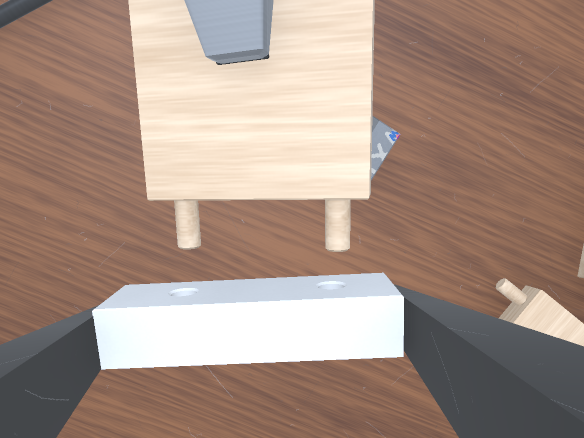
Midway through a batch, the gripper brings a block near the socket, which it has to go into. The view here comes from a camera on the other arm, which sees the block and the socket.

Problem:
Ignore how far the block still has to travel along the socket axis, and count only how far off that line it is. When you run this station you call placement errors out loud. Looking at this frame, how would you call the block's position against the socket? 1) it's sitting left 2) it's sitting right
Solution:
2

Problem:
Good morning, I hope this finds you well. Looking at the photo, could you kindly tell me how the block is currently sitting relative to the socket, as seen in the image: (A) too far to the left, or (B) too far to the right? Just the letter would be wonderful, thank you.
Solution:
B

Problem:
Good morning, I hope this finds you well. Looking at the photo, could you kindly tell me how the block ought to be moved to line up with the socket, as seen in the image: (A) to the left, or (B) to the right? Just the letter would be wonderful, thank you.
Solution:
A
